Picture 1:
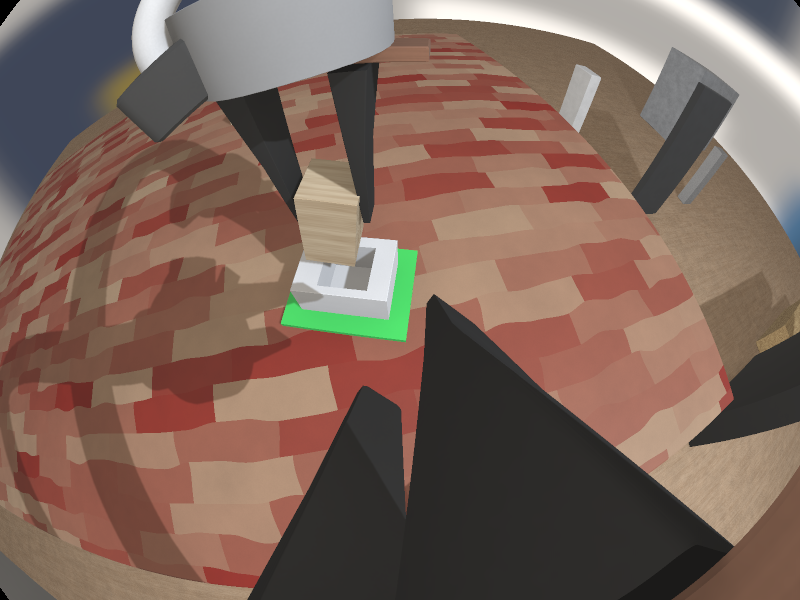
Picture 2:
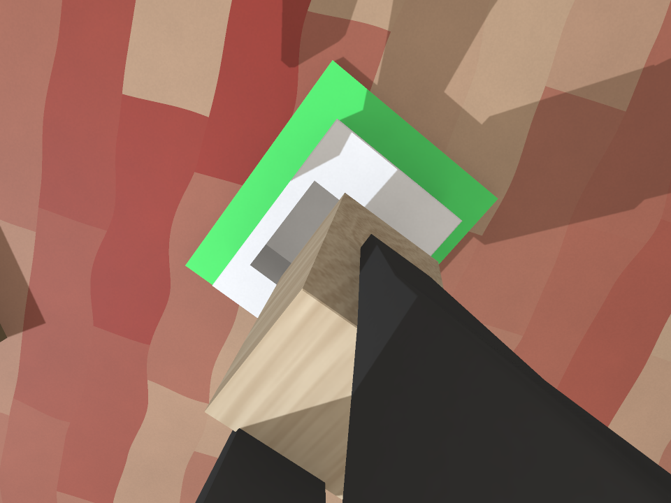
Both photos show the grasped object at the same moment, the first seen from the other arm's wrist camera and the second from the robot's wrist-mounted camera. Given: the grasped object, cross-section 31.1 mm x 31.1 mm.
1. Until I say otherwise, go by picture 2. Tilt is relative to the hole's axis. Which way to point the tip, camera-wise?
Away from the camera.
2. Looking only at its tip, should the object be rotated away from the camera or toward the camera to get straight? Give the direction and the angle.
Away from the camera, 7°
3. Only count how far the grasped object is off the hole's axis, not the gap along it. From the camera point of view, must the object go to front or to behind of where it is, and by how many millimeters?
To behind, 1.8 mm
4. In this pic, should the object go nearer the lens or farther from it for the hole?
Farther
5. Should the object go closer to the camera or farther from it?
Farther
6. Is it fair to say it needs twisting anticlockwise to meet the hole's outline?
No
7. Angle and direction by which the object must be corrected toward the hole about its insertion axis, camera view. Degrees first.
2° clockwise
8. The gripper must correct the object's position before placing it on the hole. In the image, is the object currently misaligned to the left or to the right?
To the right
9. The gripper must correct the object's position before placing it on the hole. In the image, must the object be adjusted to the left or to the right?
To the left
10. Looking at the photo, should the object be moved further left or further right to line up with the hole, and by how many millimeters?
Further left, 9.8 mm
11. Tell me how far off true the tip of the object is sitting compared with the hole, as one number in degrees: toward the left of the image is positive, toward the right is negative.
-5°
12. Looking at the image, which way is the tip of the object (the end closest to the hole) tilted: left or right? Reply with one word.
right
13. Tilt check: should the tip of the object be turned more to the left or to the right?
left
